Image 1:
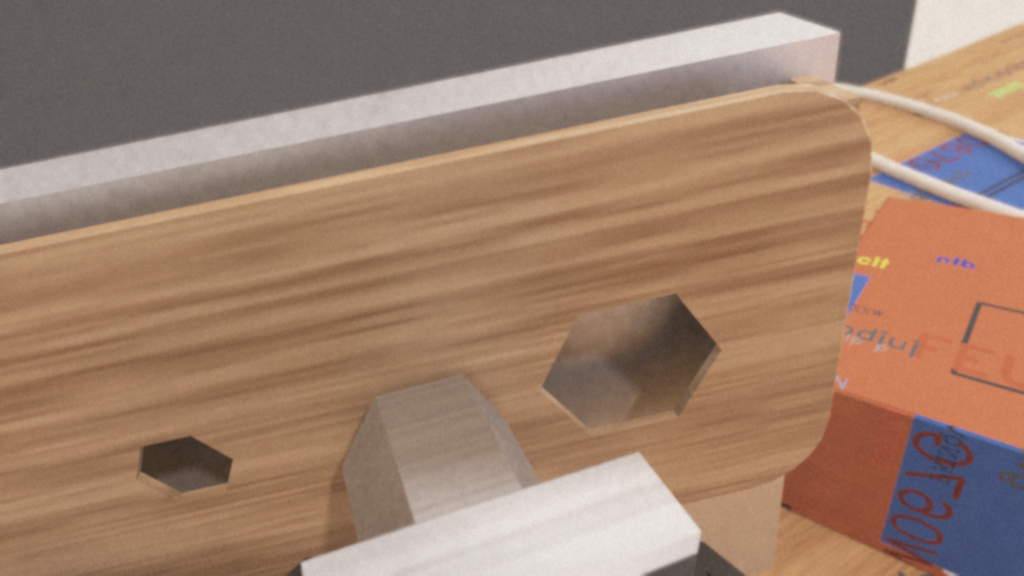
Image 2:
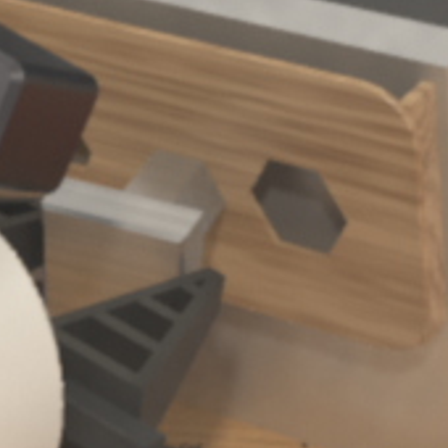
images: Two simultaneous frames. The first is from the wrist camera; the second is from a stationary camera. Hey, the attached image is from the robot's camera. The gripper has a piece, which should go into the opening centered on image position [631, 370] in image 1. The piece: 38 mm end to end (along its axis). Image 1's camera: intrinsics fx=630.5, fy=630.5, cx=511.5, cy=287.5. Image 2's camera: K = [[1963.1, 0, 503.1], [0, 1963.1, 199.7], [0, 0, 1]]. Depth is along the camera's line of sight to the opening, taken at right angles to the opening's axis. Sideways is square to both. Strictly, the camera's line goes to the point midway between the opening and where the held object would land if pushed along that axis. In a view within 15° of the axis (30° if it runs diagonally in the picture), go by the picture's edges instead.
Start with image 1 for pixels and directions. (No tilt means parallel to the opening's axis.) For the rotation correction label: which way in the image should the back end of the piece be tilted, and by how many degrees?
Left, 13°
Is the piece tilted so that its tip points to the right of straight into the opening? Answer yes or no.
no
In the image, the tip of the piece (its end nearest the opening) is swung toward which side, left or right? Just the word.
left
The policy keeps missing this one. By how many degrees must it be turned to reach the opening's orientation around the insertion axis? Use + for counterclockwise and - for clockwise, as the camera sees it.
8°
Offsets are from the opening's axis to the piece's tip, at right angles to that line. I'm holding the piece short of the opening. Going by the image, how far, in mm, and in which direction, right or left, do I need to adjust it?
30.0 mm, right
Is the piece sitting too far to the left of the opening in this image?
Yes
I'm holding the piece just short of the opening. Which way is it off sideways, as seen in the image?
Left.
